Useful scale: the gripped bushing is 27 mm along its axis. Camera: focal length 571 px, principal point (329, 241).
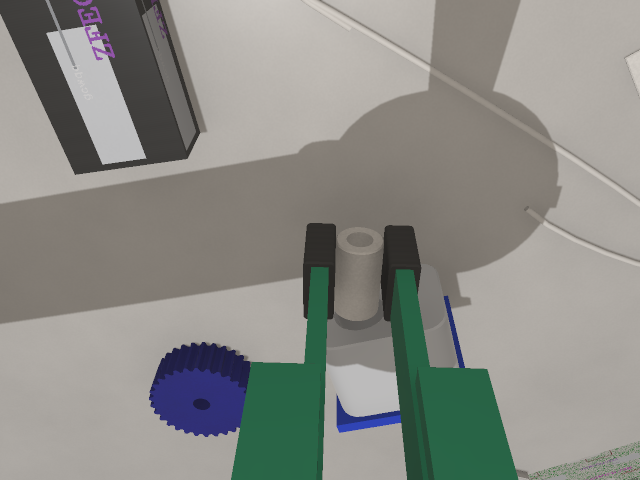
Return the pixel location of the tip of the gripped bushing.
(355, 305)

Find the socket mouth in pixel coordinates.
(360, 310)

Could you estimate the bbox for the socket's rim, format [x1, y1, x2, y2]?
[337, 293, 384, 327]

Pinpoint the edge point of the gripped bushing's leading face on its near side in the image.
(360, 320)

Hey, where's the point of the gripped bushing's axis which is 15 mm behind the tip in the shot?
(358, 270)

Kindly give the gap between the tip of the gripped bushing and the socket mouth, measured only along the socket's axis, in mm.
2.4 mm

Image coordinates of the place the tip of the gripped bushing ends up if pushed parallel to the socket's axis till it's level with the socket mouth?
(357, 311)

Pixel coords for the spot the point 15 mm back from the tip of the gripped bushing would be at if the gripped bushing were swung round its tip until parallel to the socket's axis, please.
(344, 271)

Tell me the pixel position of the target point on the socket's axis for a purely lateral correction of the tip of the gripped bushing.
(359, 305)

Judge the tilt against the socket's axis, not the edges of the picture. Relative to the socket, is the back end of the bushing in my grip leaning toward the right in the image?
Yes

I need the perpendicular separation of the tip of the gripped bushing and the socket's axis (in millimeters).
1.1 mm
